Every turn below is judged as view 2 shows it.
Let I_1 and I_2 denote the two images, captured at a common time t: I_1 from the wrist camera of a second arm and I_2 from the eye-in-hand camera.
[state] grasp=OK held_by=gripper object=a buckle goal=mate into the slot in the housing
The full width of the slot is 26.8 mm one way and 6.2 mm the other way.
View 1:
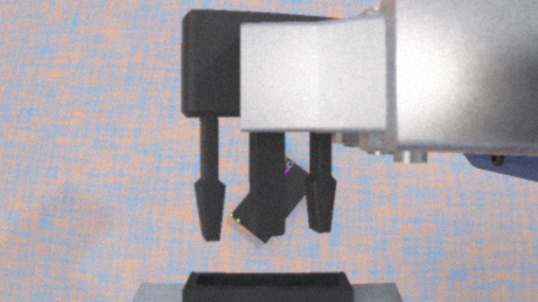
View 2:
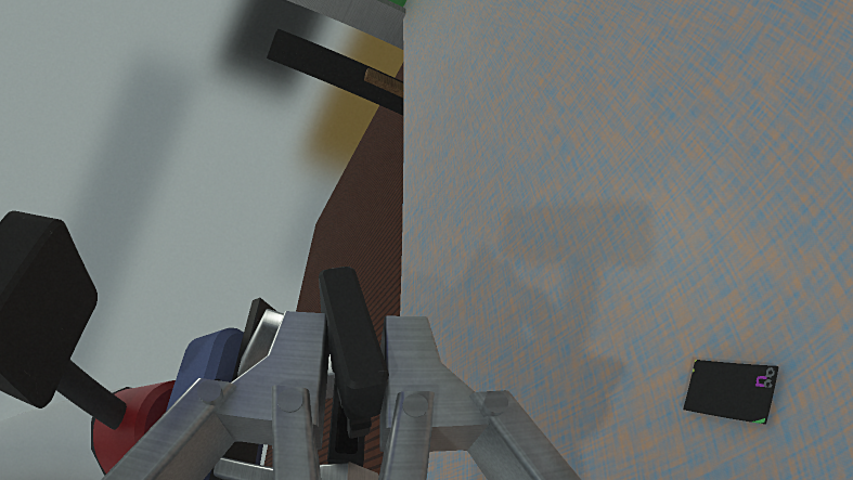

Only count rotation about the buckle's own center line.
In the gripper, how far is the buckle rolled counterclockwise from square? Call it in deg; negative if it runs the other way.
15
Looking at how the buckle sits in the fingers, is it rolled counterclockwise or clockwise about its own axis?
Counterclockwise
